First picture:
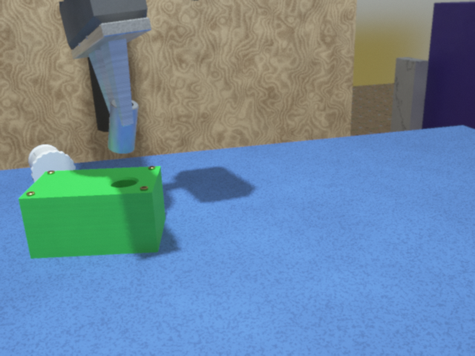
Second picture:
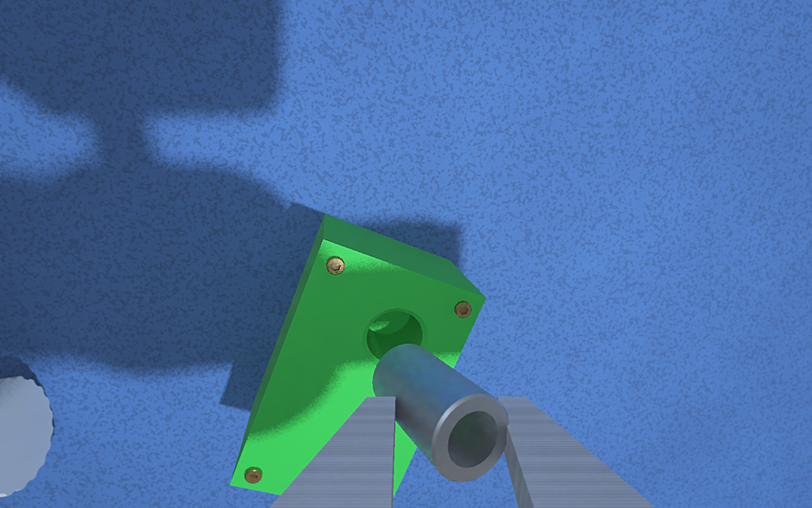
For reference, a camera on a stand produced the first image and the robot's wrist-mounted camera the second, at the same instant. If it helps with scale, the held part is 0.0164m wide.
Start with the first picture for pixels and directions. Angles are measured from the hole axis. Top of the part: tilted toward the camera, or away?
Toward
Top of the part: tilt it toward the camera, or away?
Away
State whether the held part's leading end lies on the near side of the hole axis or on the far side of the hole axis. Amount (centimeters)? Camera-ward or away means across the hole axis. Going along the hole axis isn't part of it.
far side, 0.1 cm
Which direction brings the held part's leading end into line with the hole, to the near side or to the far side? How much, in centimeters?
near side, 0.1 cm
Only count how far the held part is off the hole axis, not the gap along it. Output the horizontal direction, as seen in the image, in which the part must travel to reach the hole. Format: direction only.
left
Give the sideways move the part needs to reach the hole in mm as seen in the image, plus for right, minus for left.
-1 mm
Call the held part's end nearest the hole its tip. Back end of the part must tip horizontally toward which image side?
Left
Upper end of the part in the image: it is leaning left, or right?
right
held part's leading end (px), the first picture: x=121, y=147
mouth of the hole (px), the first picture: x=123, y=182
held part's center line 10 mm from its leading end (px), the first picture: x=122, y=133
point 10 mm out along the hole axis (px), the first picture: x=121, y=167
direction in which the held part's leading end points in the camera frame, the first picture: [-0.19, 0.85, 0.50]
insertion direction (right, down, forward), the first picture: [0.03, 0.94, 0.34]
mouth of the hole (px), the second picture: x=395, y=339
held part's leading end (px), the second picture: x=404, y=377
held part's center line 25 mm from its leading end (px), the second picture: x=459, y=426
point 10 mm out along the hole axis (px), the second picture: x=400, y=355
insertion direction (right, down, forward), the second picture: [-0.17, -0.26, 0.95]
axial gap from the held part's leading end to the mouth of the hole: 2.3 cm
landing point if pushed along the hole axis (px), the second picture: x=391, y=335
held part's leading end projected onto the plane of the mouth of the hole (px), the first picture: x=125, y=181
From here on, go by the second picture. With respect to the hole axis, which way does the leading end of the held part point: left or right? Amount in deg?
left, 16°
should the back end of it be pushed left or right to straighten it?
left
